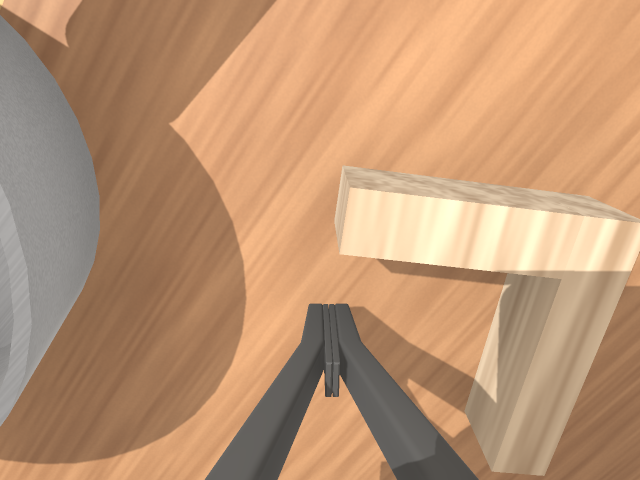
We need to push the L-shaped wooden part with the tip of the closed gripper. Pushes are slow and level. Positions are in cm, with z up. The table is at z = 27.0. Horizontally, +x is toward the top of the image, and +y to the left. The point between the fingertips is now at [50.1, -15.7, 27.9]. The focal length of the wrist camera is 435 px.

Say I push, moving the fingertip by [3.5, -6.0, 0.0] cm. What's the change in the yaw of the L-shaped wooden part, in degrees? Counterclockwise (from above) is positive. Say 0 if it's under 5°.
-27

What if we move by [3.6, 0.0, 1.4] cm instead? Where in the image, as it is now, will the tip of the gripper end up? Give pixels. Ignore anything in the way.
[331, 225]

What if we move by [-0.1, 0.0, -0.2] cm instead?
[328, 316]

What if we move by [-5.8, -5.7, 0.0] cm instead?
[481, 453]
